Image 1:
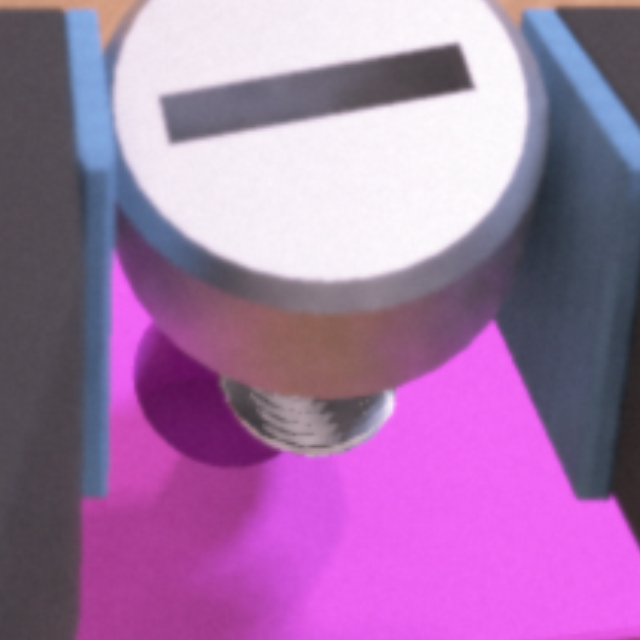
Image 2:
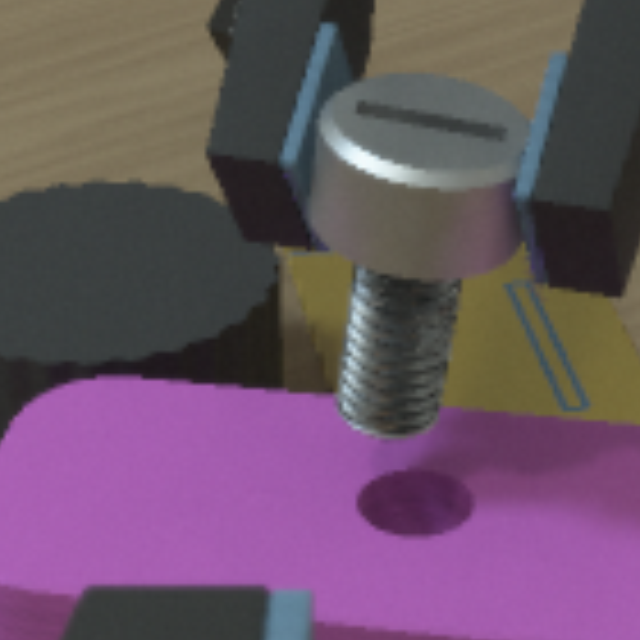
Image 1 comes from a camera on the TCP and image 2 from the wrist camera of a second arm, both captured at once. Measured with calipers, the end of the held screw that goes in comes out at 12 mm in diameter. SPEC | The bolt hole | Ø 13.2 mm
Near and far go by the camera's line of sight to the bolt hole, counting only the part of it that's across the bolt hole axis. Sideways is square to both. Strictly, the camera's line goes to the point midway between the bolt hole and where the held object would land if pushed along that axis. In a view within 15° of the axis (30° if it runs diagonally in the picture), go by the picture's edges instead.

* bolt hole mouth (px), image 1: (224, 377)
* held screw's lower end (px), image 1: (307, 373)
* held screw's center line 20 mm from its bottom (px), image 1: (311, 241)
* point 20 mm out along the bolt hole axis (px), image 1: (256, 260)
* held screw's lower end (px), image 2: (387, 411)
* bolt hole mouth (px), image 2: (415, 502)
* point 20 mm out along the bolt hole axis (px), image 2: (417, 350)
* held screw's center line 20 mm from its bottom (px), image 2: (409, 260)
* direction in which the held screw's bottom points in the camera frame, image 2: [-0.10, 0.79, 0.60]
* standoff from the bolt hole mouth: 9.3 mm
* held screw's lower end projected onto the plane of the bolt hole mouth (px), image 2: (386, 480)
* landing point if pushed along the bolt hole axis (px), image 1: (289, 422)

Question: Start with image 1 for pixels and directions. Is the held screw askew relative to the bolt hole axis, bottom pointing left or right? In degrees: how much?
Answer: 7.0° right

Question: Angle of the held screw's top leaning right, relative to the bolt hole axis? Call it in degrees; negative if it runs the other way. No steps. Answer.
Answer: -7.0

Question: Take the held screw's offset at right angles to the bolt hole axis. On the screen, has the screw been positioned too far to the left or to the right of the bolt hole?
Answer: It has been positioned too far to the right.

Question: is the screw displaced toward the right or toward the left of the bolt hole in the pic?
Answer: toward the right

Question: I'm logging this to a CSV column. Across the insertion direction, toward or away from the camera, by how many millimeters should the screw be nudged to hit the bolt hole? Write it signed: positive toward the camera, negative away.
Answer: -1.4

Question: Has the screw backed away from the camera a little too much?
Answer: No
